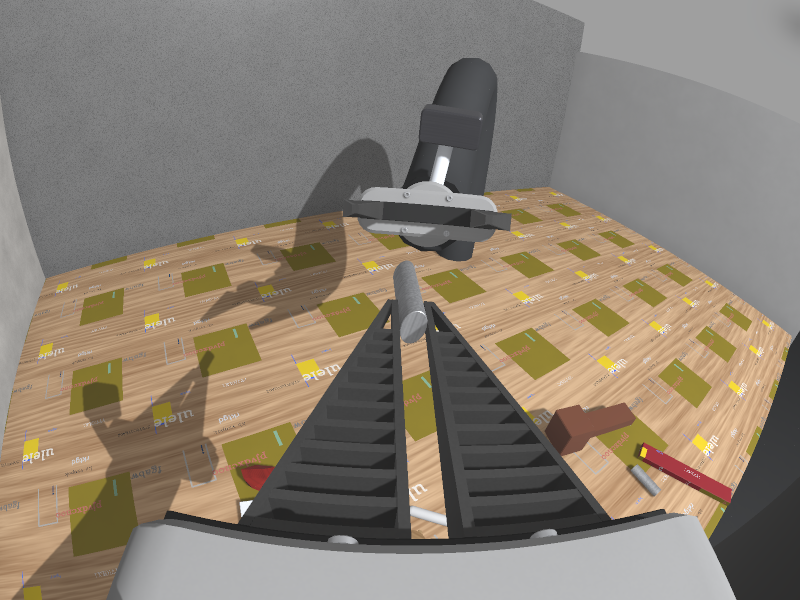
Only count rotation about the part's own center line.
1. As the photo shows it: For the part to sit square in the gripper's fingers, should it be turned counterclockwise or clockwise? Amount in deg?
counterclockwise, 14°

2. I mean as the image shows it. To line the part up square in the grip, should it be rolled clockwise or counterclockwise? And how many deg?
counterclockwise, 14°

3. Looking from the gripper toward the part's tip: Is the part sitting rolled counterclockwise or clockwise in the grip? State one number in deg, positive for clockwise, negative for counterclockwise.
14
